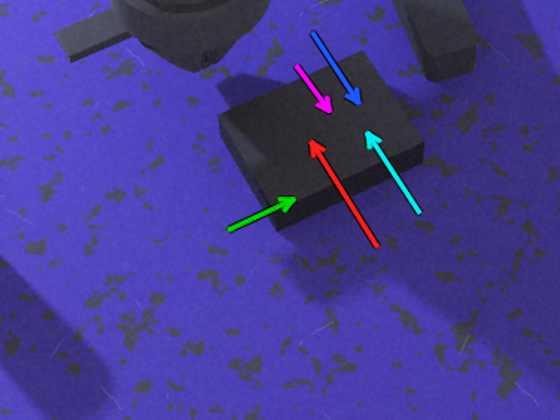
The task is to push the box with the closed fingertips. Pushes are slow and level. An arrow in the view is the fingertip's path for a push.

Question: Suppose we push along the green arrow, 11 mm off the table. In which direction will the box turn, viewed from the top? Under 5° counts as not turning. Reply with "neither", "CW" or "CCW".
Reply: CCW
